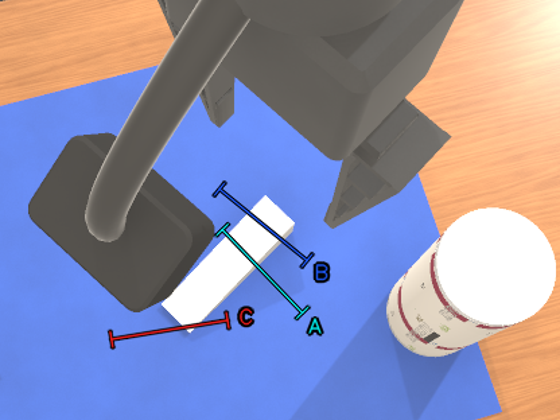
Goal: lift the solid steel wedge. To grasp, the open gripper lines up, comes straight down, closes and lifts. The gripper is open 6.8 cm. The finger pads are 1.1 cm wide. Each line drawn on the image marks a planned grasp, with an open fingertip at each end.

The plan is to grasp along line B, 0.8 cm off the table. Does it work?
Yes
